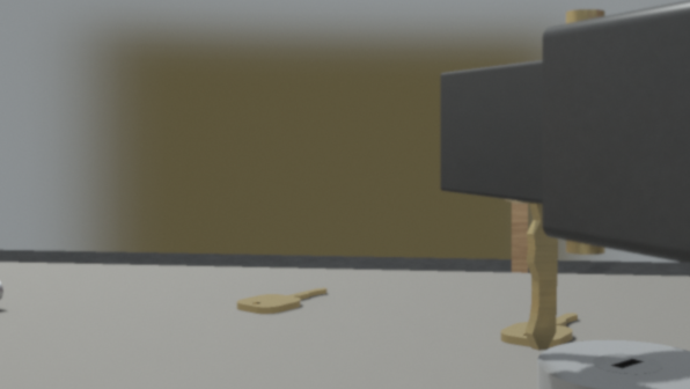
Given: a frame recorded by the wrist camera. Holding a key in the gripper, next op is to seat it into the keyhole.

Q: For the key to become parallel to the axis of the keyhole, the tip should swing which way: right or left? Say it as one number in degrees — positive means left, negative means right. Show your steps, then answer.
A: Tip at (539,349)
20 mm back along its center line: (541,239)
If it were straight, that would be at (539,240)
The difference has a component of 1.8 px right
At about 5.45 px/mm, that's 1.8 / 5.45 = 0.3 mm
Its back end leans asin(0.3 / 20) = 1° that way, so its tip points left
Answer: -1
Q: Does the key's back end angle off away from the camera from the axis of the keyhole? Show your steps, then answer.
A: If it were straight, the key would be seen about 75° from end-on
It's seen about 81° from end-on
Its back end leans 81 - 75 = 6° away from the camera, so its tip points toward the camera
Answer: Yes
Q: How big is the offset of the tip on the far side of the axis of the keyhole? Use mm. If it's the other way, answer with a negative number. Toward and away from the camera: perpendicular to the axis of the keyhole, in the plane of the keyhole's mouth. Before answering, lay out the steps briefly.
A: Tip at (539,349), keyhole at (627,363)
Gap along the axis ≈ 1.2 mm
Pushed straight in, it lands at (539,355)
Its miss has a component of 3.5 px away from the camera
Scale that way ≈ 1.58 px/mm
Offset = 3.5 / 1.58 = 2.2 mm
Answer: +2.2
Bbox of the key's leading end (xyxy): [531, 348, 547, 350]
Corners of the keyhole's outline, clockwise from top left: (609,365), (632,358), (644,361), (622,369)
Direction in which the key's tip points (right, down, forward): [-0.04, 0.99, -0.11]
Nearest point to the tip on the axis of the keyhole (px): (627,357)
